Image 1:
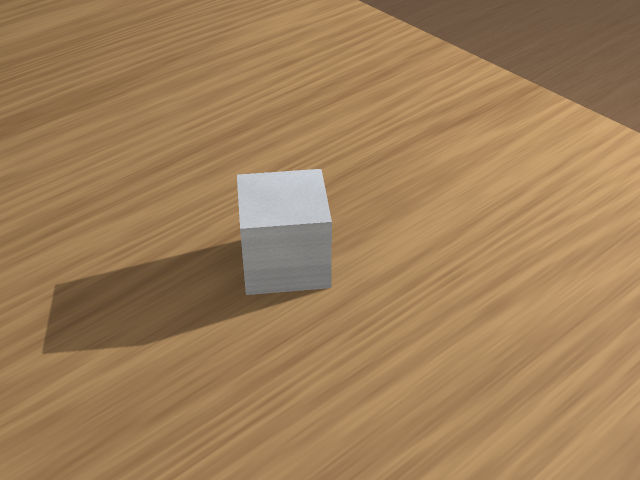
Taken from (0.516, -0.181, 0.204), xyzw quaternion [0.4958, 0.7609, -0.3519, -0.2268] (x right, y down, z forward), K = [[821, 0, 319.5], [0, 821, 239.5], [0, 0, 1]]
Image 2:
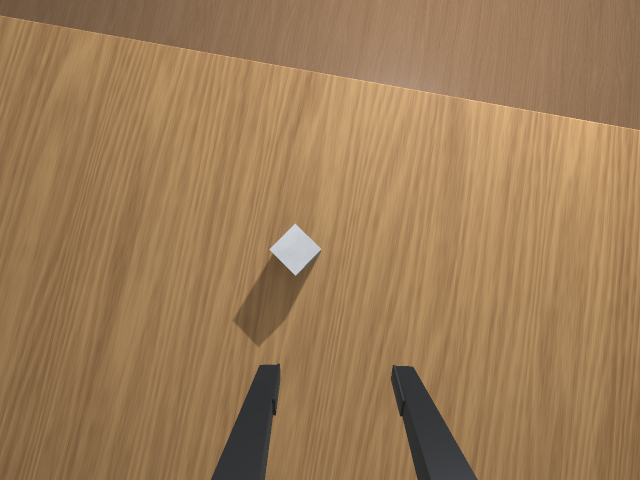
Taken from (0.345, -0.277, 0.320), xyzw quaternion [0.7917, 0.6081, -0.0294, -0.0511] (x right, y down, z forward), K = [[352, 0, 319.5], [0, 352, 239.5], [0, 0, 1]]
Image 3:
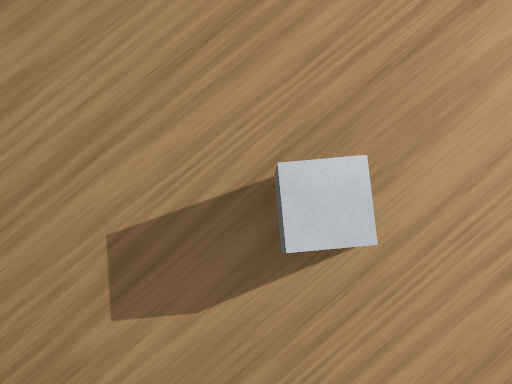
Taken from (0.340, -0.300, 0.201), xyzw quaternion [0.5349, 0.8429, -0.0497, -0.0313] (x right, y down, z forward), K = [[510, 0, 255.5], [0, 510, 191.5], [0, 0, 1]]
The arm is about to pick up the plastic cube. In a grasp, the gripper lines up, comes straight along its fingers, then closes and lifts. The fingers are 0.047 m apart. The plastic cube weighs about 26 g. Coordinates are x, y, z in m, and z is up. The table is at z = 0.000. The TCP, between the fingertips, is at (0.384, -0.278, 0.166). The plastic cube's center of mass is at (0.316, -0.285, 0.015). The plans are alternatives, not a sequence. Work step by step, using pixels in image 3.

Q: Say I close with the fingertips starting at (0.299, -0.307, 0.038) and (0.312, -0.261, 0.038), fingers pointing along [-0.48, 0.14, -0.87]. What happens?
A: Open fingertips: (292, 127) and (404, 222)
Their height above the table: 0.038 m
Way in: clear.
Between the pads: nothing. They close 0.007 m short of it.
Answer: The fingers miss it, and close on air.

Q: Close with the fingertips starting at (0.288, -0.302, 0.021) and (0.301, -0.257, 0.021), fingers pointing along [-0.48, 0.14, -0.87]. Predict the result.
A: Open fingertips: (313, 119) and (414, 204)
Their height above the table: 0.021 m
Way in: clear.
The fingers overlap it by 0.014 m from their tips.
They meet a corner or a slope.
That's too steep for friction to hold.
Answer: It slips out as the fingers close.
